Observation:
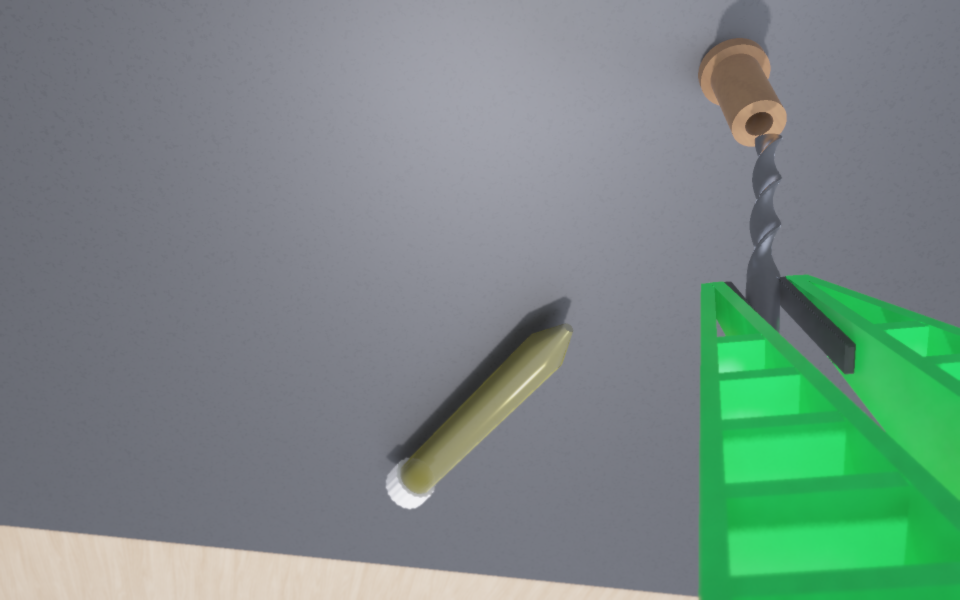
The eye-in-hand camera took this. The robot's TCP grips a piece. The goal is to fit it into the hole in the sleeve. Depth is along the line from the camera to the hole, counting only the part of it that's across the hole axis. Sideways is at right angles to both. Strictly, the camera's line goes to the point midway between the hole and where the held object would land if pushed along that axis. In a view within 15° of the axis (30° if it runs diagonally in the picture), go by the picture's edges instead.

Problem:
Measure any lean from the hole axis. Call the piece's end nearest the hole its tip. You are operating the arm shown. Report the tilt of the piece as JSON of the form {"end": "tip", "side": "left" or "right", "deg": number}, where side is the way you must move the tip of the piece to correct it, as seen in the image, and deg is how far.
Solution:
{"end": "tip", "side": "left", "deg": 15}
